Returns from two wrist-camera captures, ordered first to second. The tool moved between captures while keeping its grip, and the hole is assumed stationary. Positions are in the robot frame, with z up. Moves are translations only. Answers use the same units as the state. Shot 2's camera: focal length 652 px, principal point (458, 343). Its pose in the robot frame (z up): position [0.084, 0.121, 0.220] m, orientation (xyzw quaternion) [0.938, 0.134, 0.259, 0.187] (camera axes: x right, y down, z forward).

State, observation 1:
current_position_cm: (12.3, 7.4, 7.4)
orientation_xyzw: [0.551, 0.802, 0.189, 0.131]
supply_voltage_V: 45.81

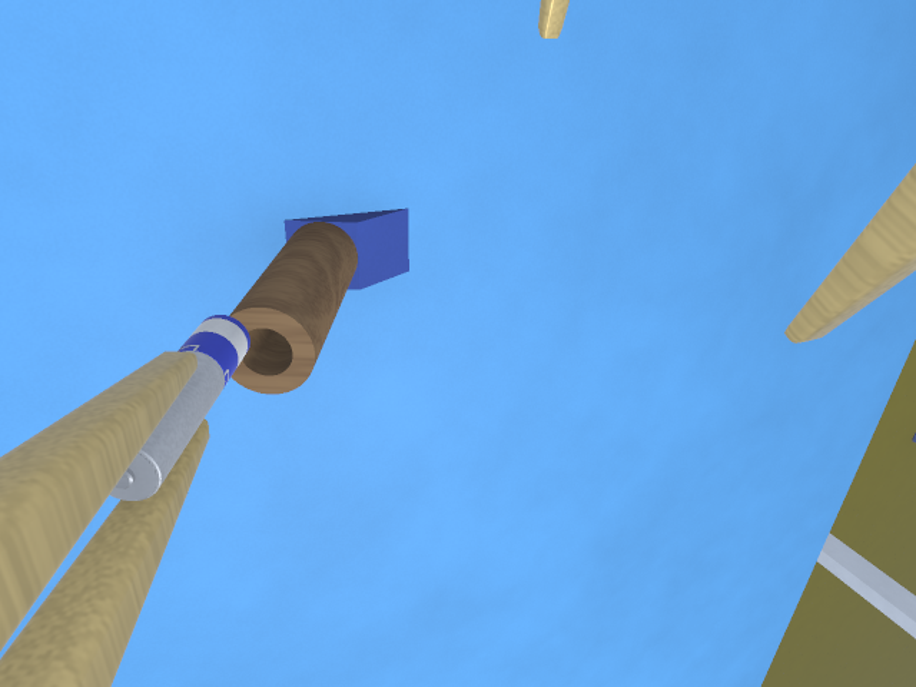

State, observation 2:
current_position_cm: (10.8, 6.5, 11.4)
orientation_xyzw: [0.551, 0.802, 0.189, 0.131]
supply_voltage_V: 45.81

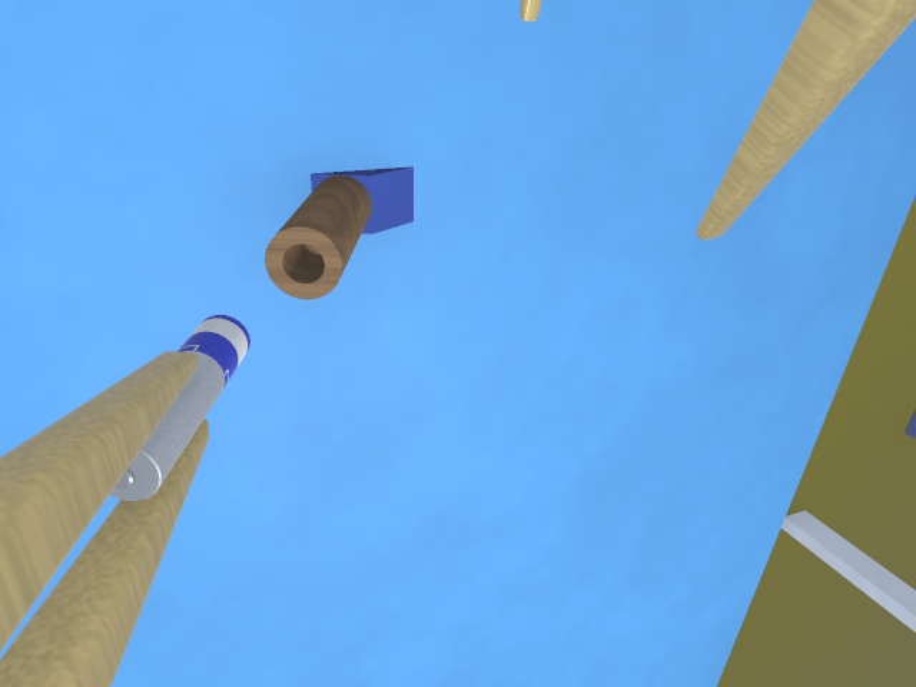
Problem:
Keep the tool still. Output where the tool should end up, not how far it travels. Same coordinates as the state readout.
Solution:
(10.8, 6.5, 11.4)
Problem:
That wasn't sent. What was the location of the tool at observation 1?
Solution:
(12.3, 7.4, 7.4)
